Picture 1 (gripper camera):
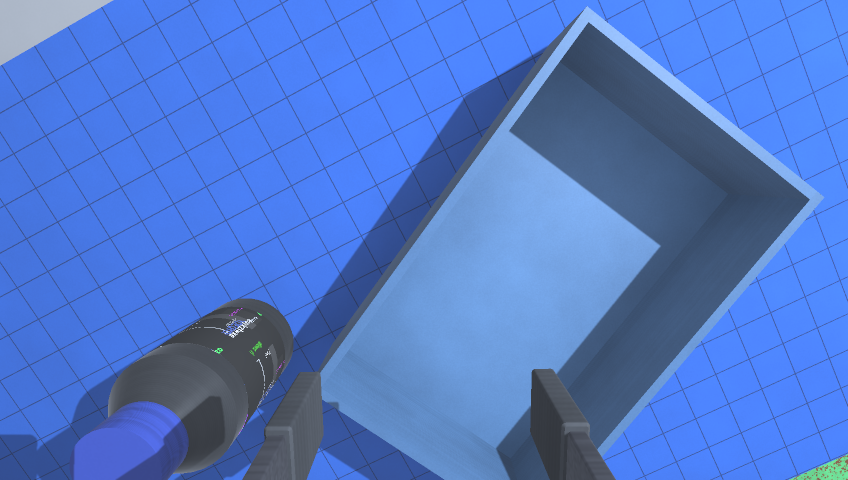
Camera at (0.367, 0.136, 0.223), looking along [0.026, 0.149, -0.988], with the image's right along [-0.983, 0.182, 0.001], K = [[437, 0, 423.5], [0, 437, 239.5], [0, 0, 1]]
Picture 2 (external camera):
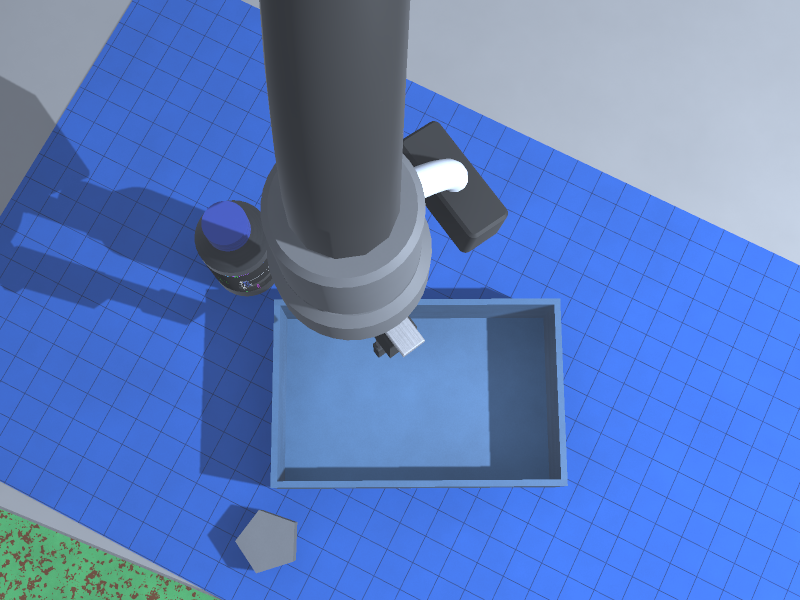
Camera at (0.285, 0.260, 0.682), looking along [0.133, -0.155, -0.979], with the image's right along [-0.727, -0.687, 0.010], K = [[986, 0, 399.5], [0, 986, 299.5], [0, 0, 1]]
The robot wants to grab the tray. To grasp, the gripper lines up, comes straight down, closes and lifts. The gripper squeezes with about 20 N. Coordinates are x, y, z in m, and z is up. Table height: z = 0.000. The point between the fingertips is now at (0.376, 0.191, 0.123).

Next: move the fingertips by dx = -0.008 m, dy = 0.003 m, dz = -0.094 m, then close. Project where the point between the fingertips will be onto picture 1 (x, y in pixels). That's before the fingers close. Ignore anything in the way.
(442, 298)

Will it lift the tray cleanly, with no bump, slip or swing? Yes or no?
No
